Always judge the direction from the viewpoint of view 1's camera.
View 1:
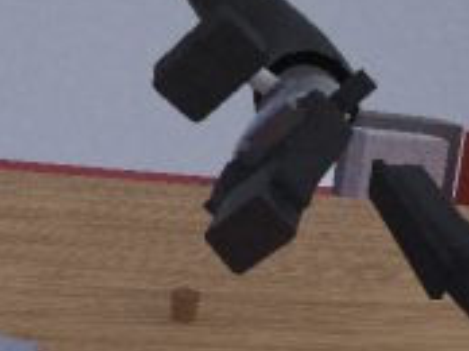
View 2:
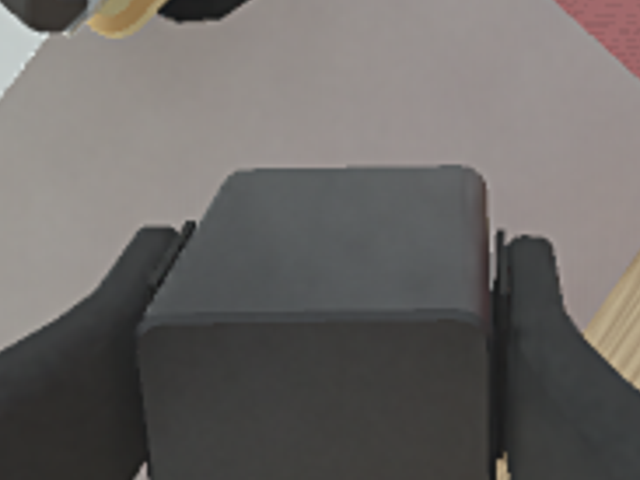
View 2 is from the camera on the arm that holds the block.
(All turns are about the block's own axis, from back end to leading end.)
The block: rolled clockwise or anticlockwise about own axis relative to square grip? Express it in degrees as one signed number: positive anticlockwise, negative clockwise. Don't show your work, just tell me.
-3
